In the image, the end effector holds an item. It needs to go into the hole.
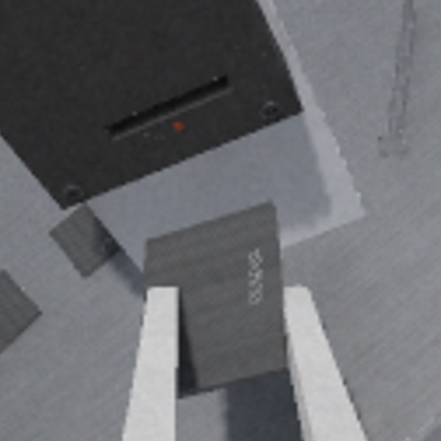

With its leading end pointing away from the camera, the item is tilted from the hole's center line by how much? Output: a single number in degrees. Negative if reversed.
-2
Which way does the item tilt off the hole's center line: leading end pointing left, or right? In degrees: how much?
right, 7°
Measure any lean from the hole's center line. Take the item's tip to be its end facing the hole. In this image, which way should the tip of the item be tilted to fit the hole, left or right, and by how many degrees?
Left, 7 degrees
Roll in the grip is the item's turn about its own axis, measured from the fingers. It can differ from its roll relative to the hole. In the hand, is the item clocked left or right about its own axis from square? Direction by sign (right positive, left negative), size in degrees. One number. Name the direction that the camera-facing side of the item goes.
-27
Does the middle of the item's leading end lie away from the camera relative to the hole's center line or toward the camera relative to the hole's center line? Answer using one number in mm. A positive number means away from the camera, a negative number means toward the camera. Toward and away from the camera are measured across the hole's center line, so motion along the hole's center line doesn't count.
5
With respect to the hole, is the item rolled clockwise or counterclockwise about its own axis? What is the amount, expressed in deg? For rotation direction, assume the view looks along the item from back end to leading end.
counterclockwise, 3°
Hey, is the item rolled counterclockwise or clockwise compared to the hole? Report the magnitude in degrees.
counterclockwise, 3°
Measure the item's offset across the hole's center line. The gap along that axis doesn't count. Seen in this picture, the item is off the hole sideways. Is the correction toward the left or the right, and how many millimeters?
Toward the left, 4 mm
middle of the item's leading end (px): [209, 223]
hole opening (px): [168, 109]
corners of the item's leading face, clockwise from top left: [145, 239], [271, 199], [276, 206], [150, 245]
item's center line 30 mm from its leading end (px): [213, 376]
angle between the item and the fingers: 29°
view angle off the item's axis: 51°
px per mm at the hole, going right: 5.3
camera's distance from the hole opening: 16.6 cm
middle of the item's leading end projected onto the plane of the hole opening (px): [190, 124]
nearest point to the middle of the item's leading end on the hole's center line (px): [185, 208]
